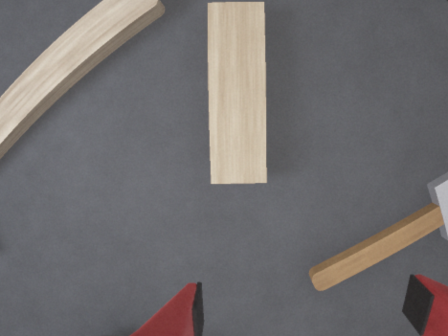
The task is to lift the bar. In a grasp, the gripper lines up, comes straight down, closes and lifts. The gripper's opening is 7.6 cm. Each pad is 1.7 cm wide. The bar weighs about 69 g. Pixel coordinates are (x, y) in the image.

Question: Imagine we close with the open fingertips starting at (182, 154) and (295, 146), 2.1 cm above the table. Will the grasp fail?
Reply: No
